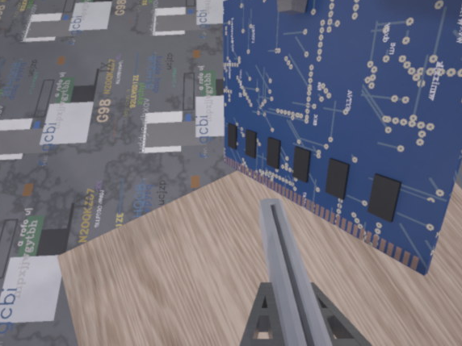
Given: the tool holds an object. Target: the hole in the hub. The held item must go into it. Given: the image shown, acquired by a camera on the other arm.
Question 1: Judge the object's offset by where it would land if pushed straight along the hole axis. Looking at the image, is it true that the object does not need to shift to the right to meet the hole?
No

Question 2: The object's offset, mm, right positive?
-0.9 mm

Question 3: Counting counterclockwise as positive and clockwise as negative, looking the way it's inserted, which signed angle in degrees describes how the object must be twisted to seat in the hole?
-33°

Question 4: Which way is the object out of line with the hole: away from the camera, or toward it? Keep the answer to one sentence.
It is out of line away from the camera.

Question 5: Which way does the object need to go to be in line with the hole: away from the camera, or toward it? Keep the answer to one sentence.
It needs to go toward the camera.
